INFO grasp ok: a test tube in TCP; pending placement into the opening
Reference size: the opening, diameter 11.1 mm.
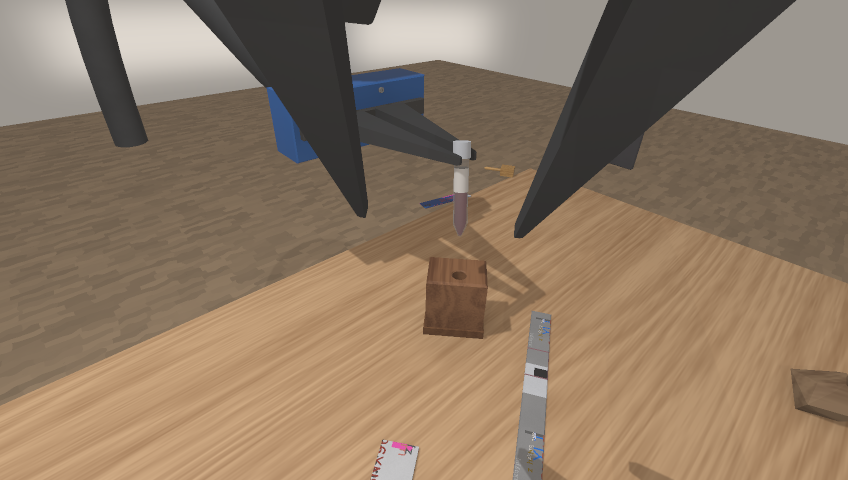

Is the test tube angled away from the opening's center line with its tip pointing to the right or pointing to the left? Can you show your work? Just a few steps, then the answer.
Tip at x=459, y=236
50 mm back along its center line: x=461, y=167
If it were straight, that would be at x=464, y=172
The difference has a component of 3.9 px to the left
At about 1.49 px/mm, that's 3.9 / 1.49 = 2.6 mm
Its top leans asin(2.6 / 50) = 3° that way, so its tip points to the right
Answer: right
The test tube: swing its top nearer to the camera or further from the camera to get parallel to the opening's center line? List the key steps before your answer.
Tip at x=459, y=236
50 mm back along its center line: x=461, y=167
If it were straight, that would be at x=464, y=172
The difference has a component of 6.8 px further from the camera
At about 0.59 px/mm, that's 6.8 / 0.59 = 11.5 mm
Its top leans asin(11.5 / 50) = 13° that way, so its tip points nearer to the camera
Answer: nearer
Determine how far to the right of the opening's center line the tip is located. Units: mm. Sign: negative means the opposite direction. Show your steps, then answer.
Tip at x=459, y=236, opening at x=459, y=274
Gap along the axis ≈ 38.4 mm
Pushed straight in, it lands at x=456, y=277
Its miss has a component of 2.7 px to the left
Scale that way ≈ 1.29 px/mm
Offset = 2.7 / 1.29 = 2.1 mm
Answer: -2.1
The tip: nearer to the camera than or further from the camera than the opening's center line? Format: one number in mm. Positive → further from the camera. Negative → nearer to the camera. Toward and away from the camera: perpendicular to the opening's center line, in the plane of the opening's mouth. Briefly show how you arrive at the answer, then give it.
Tip at x=459, y=236, opening at x=459, y=274
Gap along the axis ≈ 38.4 mm
Pushed straight in, it lands at x=456, y=277
Its miss has a component of 3.2 px nearer to the camera
Scale that way ≈ 0.79 px/mm
Offset = 3.2 / 0.79 = 4.1 mm
Answer: -4.1
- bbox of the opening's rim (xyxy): [452, 270, 466, 279]
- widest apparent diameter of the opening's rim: 14 px
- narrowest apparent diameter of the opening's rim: 9 px
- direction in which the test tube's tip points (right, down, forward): [0.01, 0.94, 0.33]
